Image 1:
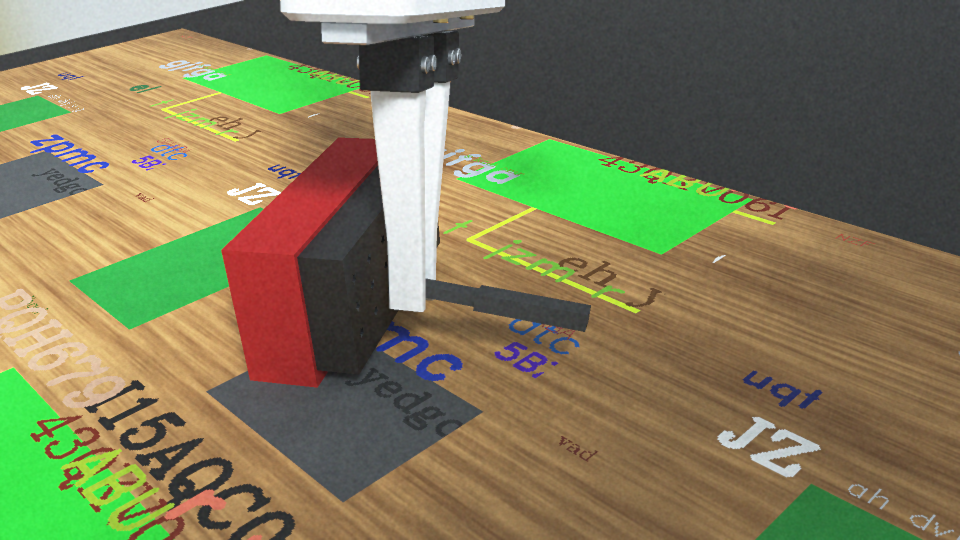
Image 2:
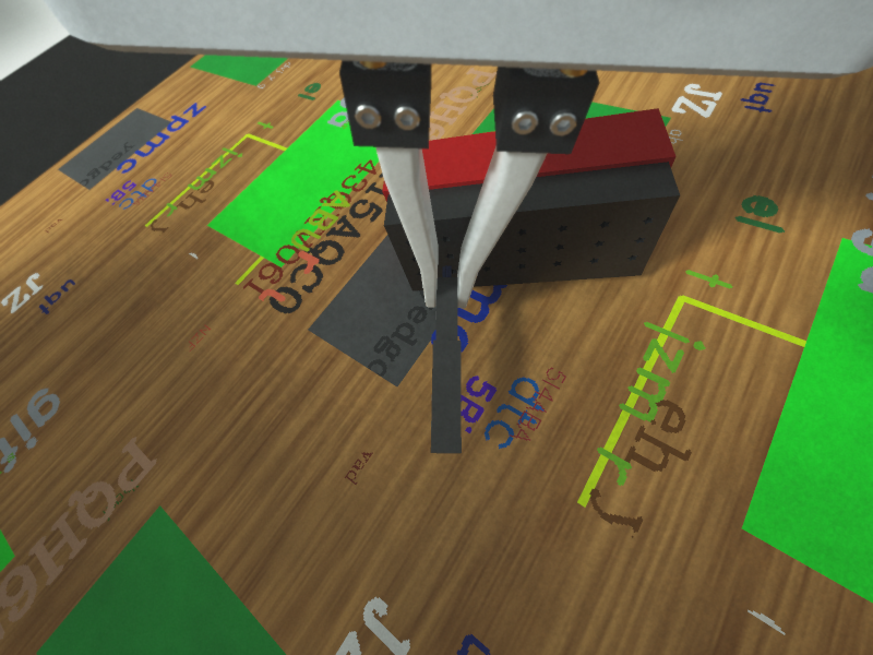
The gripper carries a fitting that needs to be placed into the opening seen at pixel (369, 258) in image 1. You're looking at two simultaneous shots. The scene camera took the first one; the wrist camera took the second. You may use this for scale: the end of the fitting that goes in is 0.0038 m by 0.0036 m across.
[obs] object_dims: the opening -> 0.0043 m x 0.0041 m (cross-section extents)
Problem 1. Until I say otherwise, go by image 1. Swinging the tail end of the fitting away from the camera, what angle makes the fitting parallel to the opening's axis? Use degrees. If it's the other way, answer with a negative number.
-3.7
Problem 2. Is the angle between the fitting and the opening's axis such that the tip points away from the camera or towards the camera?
Towards
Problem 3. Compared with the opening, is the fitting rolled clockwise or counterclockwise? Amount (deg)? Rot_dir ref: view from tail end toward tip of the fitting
Hard to tell from this view: probably between 24.0 degrees clockwise and 4.0 degrees counterclockwise. A closer look or another angle would help.
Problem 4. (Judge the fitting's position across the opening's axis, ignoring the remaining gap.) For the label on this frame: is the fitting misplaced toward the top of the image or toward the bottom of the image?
Bottom
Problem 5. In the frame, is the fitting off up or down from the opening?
down
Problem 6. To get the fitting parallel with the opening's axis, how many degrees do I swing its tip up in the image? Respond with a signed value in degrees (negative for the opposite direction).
-6.2
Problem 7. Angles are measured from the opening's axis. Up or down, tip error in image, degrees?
Up 6.2°
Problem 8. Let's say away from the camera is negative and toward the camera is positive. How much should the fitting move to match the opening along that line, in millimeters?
+4.0 mm
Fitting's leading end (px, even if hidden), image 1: (390, 281)
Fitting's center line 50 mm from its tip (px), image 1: (521, 306)
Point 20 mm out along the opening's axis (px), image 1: (420, 262)
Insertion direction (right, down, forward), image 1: [-0.97, -0.07, 0.24]
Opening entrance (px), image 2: (445, 239)
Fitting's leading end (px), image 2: (447, 267)
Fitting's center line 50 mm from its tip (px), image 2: (446, 384)
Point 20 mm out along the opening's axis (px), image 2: (443, 279)
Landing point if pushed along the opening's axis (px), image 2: (447, 252)
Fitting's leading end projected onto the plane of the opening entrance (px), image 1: (371, 279)
